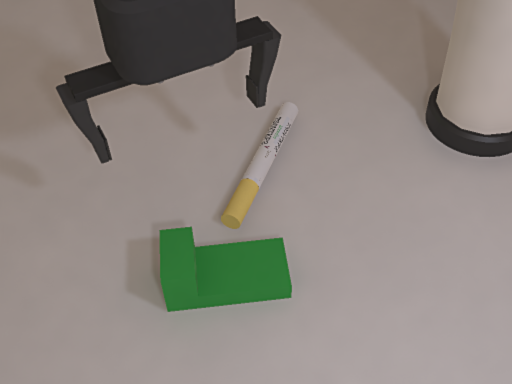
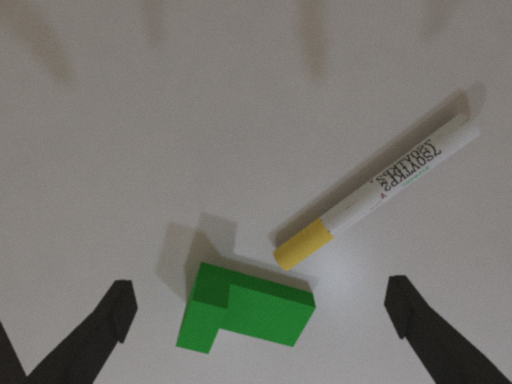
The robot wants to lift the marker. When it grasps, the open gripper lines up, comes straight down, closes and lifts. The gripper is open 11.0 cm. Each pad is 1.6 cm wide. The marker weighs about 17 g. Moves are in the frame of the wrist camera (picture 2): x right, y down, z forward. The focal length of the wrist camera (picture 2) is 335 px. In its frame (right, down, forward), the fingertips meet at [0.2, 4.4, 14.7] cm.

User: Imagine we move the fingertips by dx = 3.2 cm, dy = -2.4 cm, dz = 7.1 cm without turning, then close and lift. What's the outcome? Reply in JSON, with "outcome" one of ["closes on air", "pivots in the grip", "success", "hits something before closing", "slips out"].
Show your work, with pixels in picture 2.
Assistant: Open fingertips: [223, 224] and [392, 221]
Their height above the table: 0.7 cm
Way in: clear.
The fingers overlap it by 0.9 cm from their tips.
Width at the pads: 4.4 cm
Once gripped, the pads press on it head-on.
Weight: about 17 g
Center of mass: [365, 199], 2.6 cm horizontally from the middle of where it's gripped
The pads can hold that.
Answer: {"outcome": "success"}
